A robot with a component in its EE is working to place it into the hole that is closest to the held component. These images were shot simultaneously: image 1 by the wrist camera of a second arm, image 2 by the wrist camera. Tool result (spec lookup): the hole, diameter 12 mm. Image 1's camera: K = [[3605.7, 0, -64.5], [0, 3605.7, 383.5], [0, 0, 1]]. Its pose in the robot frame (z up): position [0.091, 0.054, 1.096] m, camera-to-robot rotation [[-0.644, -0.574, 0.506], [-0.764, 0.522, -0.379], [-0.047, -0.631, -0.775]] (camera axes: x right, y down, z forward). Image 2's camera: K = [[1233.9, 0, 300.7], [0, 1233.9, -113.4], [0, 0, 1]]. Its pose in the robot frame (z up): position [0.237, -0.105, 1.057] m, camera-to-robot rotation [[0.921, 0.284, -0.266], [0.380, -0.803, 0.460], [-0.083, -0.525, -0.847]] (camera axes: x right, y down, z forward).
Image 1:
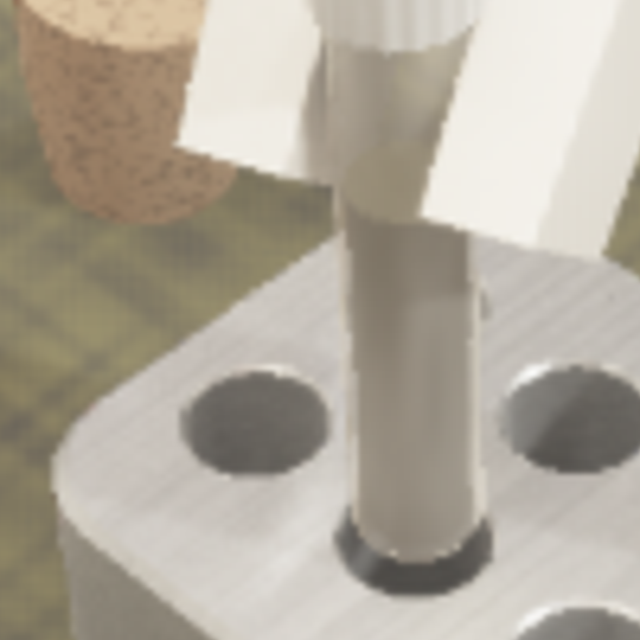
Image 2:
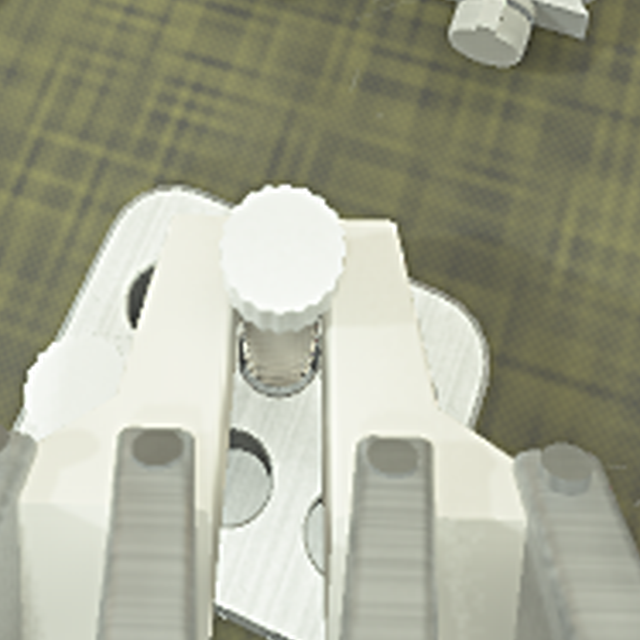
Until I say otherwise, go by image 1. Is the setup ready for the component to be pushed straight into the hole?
Yes. It's lined up and straight, so slide it straight in.
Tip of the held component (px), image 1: (416, 516)
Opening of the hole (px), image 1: (415, 537)
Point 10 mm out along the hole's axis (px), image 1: (412, 451)
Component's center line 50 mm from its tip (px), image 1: (399, 34)
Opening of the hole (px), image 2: (279, 351)
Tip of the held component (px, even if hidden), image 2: (278, 351)
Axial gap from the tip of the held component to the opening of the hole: 2 mm
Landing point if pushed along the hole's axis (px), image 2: (278, 353)
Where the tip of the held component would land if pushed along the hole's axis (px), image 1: (417, 534)

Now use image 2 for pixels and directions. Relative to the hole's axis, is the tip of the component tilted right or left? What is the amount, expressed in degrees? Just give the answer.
0°

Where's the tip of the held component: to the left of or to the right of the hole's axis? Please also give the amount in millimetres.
0 mm
